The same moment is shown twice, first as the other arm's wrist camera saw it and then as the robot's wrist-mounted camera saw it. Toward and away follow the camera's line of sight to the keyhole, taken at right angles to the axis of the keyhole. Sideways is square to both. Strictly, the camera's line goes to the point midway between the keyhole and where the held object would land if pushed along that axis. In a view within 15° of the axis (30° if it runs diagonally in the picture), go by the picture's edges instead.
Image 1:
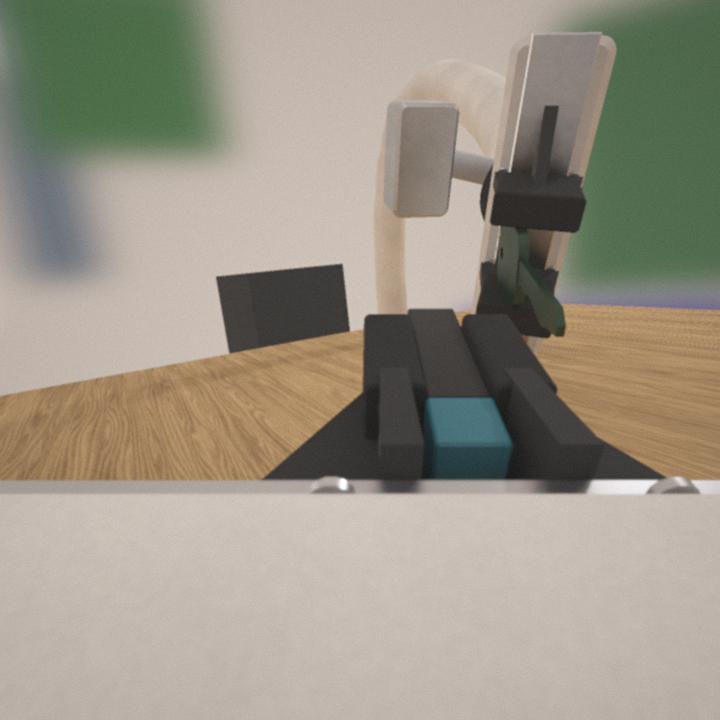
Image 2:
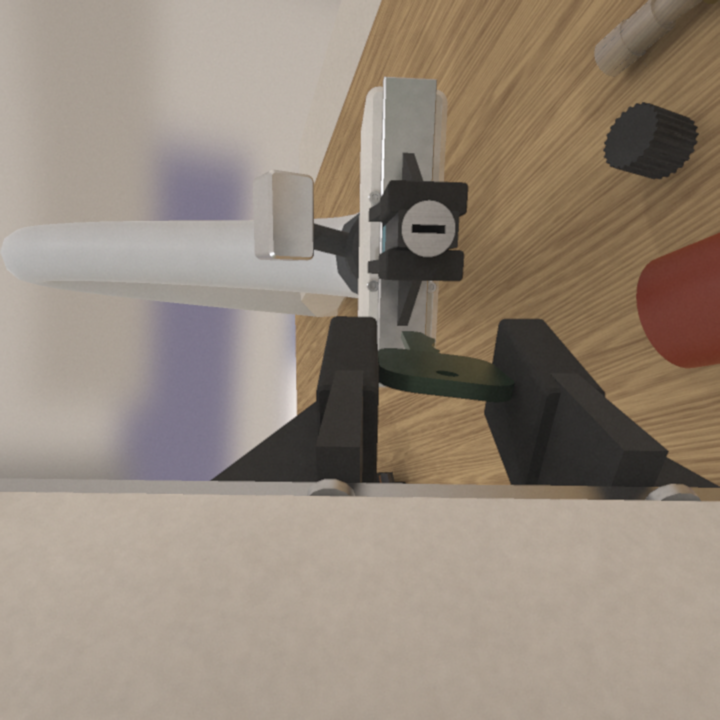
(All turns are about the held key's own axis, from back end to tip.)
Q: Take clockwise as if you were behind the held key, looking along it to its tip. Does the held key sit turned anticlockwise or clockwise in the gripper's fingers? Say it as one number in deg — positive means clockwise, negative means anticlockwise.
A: +6

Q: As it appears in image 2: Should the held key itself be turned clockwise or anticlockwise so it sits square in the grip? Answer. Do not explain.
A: anticlockwise

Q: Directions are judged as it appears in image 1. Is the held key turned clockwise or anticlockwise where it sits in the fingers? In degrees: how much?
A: 6 degrees anticlockwise
